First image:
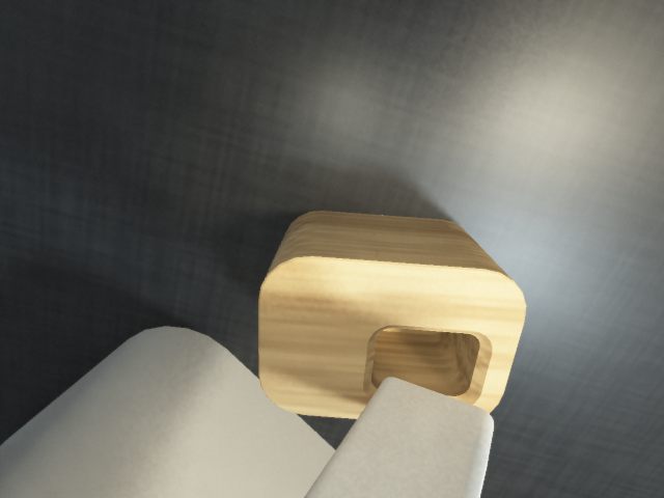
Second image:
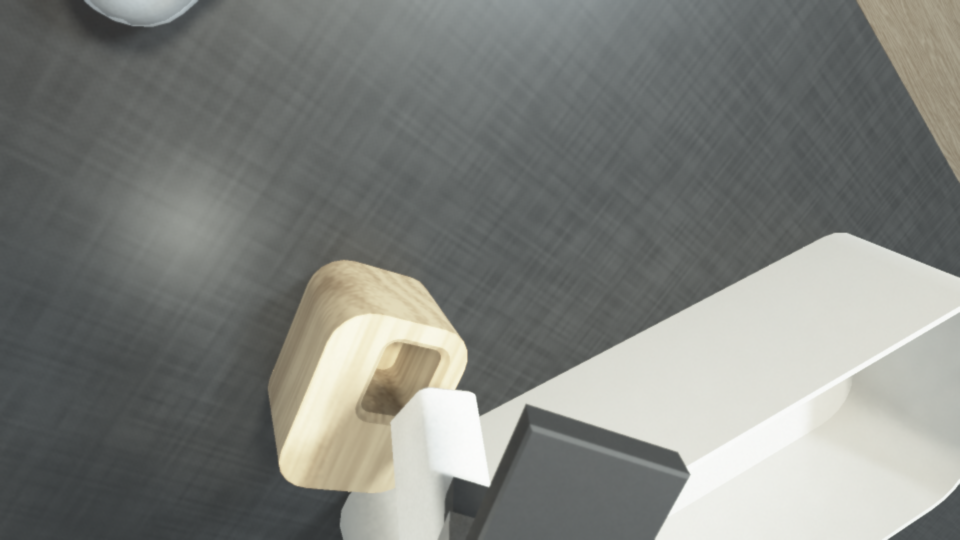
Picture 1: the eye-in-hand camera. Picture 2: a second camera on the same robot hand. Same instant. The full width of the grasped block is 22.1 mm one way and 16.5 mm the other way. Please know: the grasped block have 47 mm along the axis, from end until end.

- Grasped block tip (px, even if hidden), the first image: [432, 421]
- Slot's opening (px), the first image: [426, 369]
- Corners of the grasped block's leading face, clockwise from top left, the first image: [387, 375], [491, 412], [481, 471], [384, 429]
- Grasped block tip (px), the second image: [431, 407]
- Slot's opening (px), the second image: [403, 384]
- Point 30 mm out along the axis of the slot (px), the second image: [438, 457]
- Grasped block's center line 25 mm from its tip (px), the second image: [443, 503]
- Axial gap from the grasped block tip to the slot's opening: 9.5 mm
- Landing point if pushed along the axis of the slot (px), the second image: [421, 387]
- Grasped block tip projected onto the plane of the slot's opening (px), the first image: [423, 388]
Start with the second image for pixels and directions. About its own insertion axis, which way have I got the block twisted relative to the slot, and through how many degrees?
Counterclockwise, through 4.6 degrees.
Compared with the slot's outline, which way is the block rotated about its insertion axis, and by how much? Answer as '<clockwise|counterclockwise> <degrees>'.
counterclockwise 4.6
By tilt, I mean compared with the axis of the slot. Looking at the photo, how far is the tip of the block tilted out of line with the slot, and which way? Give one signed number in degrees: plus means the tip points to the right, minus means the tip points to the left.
18.6°
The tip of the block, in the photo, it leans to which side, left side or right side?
right
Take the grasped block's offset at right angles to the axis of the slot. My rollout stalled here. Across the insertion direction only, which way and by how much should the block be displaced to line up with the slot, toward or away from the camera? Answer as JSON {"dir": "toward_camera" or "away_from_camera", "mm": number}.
{"dir": "toward_camera", "mm": 3.6}
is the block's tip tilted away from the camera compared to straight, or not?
no
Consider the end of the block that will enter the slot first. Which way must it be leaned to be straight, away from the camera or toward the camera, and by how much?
Away from the camera, 22.3°
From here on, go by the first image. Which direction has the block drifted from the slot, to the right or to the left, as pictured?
It has drifted to the left.
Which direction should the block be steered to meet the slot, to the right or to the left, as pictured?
It should be steered to the right.
